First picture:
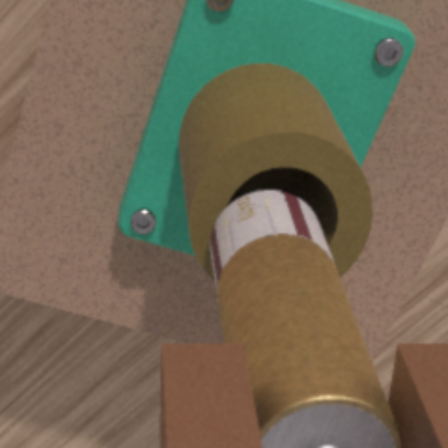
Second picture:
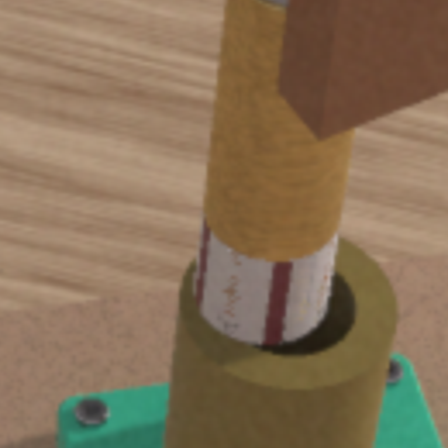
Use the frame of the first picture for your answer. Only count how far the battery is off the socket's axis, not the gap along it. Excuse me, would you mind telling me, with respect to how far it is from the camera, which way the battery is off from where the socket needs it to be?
Too far from the camera
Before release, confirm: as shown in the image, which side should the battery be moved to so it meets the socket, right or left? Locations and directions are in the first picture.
Right
